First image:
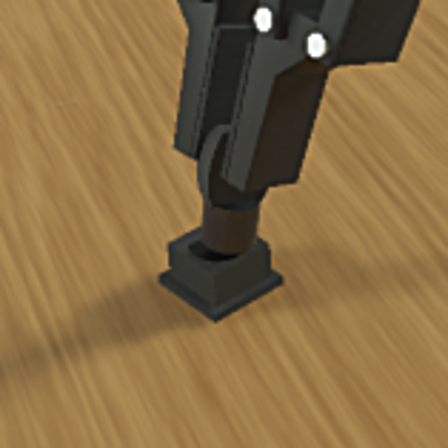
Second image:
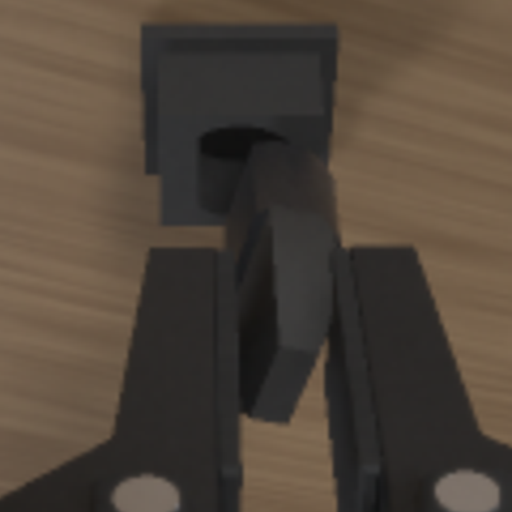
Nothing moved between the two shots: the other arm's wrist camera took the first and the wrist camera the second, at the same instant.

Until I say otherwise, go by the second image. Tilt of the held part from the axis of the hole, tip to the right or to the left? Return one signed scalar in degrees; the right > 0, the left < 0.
-1
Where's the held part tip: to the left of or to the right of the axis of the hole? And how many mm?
3.4 mm right
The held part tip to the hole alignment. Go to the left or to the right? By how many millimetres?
3.4 mm left
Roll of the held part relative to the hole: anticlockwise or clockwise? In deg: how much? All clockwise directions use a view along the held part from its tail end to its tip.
15° clockwise
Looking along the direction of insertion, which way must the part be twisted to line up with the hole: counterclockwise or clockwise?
counterclockwise
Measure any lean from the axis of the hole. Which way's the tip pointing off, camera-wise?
Away from the camera.
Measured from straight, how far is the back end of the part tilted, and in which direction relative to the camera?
10°, toward the camera
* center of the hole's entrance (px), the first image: (218, 243)
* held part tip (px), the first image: (228, 240)
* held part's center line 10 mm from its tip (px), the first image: (232, 202)
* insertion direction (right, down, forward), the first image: [-0.02, 0.81, 0.58]
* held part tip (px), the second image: (272, 189)
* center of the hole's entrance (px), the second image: (239, 173)
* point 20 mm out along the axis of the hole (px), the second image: (242, 326)
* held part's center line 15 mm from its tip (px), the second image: (278, 285)
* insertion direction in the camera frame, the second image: [-0.02, -0.67, 0.74]
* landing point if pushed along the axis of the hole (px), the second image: (271, 171)
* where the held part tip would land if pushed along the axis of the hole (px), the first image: (228, 249)
